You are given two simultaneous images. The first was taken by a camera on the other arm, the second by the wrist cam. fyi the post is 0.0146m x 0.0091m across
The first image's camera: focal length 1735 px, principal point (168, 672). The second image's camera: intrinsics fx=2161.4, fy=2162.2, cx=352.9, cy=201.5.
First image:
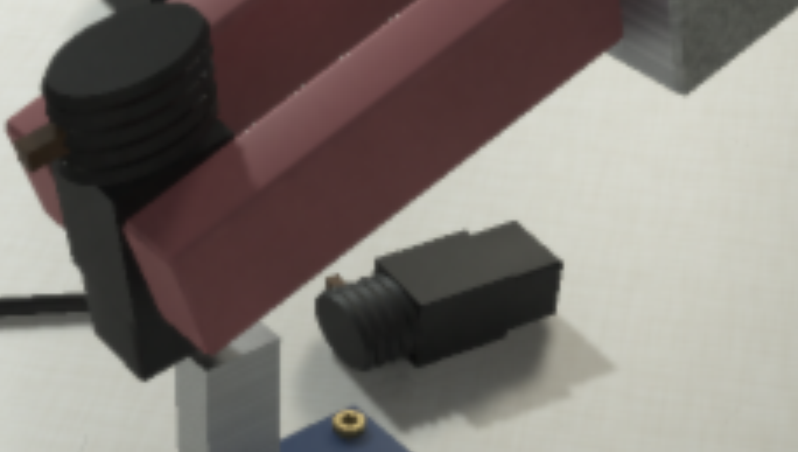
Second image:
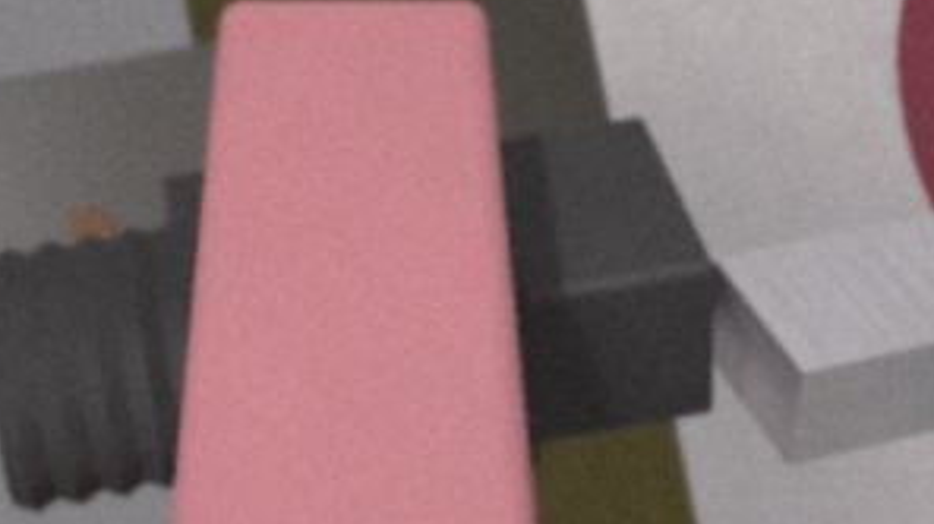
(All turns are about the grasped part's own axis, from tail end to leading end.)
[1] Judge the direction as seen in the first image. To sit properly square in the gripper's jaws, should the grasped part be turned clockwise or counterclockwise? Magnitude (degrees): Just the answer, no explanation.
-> Counterclockwise, 0.5 degrees
